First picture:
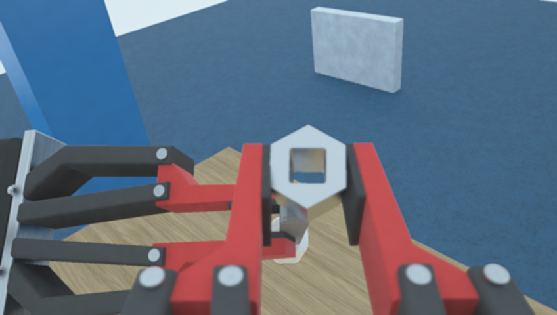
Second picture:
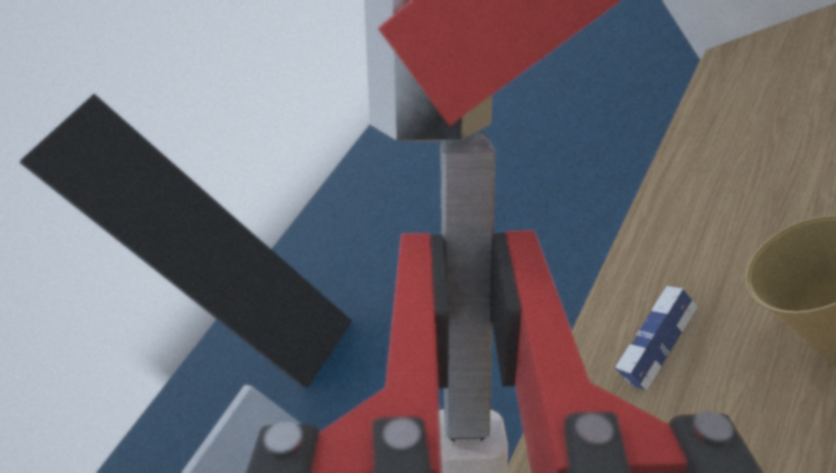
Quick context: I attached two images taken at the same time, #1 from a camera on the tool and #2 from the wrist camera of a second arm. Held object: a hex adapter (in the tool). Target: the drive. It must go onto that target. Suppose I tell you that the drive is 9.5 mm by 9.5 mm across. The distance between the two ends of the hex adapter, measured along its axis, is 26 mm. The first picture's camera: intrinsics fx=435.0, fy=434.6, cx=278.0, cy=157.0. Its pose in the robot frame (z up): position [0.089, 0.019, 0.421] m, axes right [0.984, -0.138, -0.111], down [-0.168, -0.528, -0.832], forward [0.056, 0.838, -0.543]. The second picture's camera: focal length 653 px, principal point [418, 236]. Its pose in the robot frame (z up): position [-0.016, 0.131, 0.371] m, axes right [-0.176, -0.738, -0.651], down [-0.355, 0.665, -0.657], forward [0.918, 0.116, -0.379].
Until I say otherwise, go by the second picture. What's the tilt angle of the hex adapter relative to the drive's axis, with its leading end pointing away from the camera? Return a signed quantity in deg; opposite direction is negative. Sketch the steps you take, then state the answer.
If it were straight, the hex adapter would be seen about 78° from end-on
It's seen about 74° from end-on
Its back end leans 78 - 74 = 4° nearer to the camera, so its leading end points further from the camera
Answer: 4

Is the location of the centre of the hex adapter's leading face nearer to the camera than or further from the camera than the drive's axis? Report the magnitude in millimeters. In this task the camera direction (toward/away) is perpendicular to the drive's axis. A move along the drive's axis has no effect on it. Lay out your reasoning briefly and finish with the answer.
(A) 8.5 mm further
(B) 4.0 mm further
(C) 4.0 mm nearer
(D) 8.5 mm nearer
Leading end at [430, 125], drive at [466, 135]
Gap along the axis ≈ 1.2 mm
Pushed straight on, it lands at [430, 131]
Its miss has a component of 4.7 px further from the camera
Scale that way ≈ 1.17 px/mm
Offset = 4.7 / 1.17 = 4.0 mm
Answer: B

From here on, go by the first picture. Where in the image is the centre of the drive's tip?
[295, 208]

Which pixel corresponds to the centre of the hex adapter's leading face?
[308, 186]

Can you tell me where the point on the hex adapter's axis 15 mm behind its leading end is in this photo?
[308, 175]

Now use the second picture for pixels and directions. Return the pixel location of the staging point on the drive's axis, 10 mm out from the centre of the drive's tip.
[467, 80]

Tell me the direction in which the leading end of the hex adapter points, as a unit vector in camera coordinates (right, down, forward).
[0.01, 0.90, 0.44]

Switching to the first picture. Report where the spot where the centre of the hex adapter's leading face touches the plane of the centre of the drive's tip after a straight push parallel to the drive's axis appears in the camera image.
[308, 187]

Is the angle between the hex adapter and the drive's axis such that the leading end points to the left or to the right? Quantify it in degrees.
right, 5°

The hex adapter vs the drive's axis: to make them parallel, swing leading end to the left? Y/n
yes
